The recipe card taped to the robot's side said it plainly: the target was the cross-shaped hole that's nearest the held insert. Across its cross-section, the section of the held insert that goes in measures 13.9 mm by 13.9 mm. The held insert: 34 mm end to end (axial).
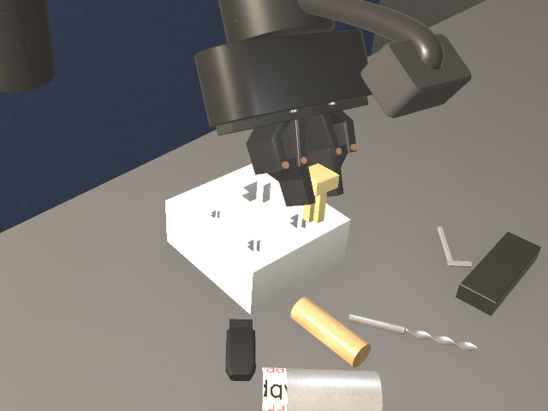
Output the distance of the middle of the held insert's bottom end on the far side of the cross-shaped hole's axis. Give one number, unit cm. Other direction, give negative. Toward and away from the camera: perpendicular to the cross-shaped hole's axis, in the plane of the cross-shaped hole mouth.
0.35
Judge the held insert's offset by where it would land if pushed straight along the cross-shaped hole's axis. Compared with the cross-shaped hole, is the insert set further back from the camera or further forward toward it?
Further back
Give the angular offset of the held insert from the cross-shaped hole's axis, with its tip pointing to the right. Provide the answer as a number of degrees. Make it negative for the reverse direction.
1
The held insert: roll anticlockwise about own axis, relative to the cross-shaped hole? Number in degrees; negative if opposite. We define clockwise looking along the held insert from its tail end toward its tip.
-2
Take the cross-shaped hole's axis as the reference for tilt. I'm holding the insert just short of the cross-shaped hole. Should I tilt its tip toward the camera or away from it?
Away from the camera.
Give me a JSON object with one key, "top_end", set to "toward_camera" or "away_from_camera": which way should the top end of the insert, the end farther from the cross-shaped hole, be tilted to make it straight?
{"top_end": "toward_camera"}
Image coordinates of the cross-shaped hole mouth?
x=302, y=221
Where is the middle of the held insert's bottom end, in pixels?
x=313, y=217
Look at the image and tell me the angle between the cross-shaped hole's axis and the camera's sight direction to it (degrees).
52°
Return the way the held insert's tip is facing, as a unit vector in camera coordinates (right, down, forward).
[-0.05, 0.85, 0.52]
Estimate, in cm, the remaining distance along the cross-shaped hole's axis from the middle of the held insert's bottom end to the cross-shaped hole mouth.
0.18 cm
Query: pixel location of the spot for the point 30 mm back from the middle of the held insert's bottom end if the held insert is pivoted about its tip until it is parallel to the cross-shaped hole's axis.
x=318, y=180
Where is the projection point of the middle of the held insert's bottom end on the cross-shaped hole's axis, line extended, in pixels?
x=302, y=219
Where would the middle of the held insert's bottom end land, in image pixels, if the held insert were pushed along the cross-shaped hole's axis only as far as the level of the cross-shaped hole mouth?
x=313, y=219
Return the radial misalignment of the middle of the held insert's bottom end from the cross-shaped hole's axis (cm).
0.77 cm
